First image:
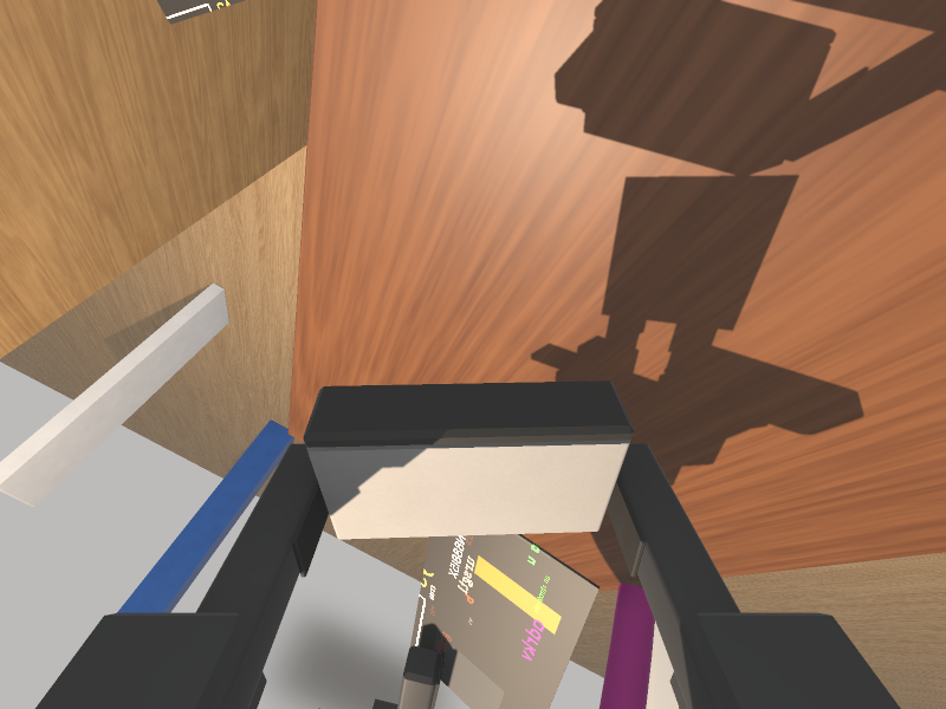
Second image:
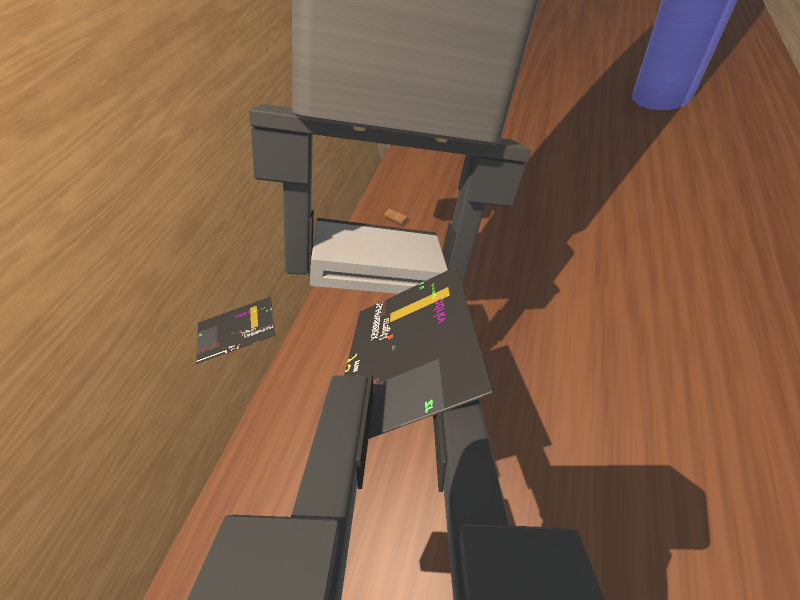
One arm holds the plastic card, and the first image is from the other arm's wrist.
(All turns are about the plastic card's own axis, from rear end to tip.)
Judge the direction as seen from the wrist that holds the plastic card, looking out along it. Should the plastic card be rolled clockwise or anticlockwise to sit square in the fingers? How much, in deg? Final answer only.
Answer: clockwise, 29°
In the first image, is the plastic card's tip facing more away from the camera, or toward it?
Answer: toward
